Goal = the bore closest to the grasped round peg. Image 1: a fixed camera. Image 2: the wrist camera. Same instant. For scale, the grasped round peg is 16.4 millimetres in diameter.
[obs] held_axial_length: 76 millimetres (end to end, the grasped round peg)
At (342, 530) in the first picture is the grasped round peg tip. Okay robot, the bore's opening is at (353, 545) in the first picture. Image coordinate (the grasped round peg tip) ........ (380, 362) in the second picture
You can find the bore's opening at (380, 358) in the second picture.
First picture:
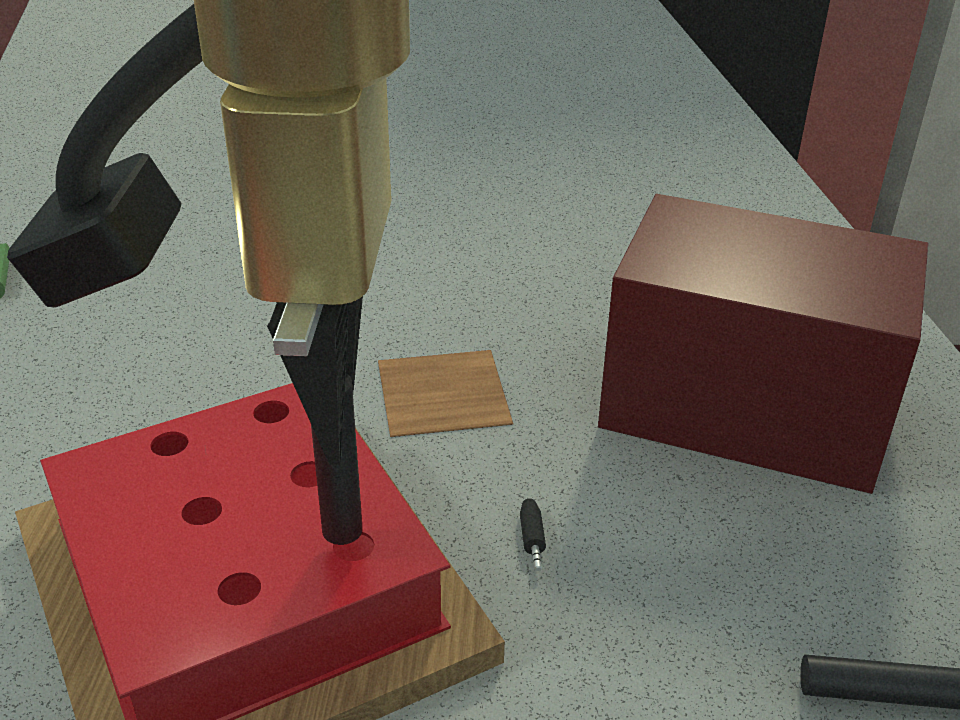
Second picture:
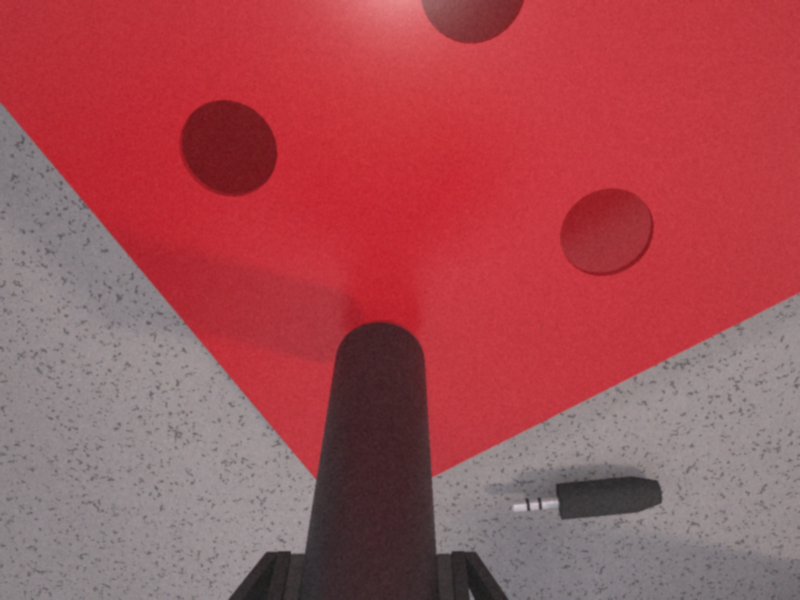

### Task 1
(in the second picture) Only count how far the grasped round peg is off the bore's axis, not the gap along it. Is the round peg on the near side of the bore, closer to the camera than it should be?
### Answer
Yes

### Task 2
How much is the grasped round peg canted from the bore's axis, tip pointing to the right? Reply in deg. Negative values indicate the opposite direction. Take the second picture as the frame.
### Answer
0.0
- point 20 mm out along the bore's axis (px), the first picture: (350, 510)
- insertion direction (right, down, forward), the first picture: [-0.01, 0.80, 0.60]
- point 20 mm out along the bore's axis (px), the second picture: (378, 415)
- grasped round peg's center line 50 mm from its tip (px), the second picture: (370, 563)
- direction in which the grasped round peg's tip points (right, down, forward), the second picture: [0.00, -0.42, 0.91]
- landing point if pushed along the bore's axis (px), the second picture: (381, 339)
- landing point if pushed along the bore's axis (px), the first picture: (343, 545)

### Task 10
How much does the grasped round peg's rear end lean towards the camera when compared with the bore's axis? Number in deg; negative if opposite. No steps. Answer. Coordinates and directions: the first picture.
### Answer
0.0

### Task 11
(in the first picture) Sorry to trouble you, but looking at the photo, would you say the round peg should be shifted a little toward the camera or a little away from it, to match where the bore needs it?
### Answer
toward

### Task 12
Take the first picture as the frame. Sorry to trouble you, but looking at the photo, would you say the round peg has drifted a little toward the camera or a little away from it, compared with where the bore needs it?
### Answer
away

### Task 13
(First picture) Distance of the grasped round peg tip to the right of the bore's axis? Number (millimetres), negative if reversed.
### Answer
-4

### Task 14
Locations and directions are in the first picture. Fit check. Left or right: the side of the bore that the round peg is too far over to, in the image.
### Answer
Left
